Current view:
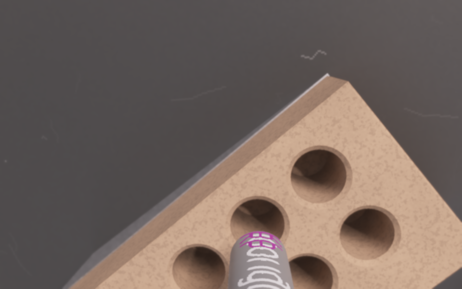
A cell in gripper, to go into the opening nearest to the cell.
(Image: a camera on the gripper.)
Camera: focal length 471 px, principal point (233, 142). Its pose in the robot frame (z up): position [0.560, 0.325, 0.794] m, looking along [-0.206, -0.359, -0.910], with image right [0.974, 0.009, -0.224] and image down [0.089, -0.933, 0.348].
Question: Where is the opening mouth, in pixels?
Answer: (257, 226)
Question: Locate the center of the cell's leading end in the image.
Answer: (258, 257)
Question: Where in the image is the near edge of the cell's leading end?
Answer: (256, 230)
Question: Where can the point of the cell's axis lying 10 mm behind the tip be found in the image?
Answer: (259, 276)
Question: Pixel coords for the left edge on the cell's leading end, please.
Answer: (230, 259)
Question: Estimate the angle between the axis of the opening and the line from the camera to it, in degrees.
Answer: 21
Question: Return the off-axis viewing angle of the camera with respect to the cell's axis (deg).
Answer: 24
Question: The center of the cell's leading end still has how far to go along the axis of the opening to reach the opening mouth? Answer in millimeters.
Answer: 12.0 mm
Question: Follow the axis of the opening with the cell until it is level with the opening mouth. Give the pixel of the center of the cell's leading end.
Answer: (257, 239)
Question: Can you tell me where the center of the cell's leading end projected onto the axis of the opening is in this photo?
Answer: (258, 244)
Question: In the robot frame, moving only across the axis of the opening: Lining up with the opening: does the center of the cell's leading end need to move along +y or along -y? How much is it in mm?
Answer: 3.5 mm +y
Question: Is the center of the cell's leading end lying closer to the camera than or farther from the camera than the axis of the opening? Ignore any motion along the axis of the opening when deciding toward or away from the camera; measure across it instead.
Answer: farther
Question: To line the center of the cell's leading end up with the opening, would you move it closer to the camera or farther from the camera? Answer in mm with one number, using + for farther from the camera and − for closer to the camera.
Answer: -3.5
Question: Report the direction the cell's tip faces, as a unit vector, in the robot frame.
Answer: [-0.20, -0.18, -0.96]
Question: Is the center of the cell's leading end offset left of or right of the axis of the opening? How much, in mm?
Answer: 0.3 mm left
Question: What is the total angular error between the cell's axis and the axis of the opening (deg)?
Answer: 0
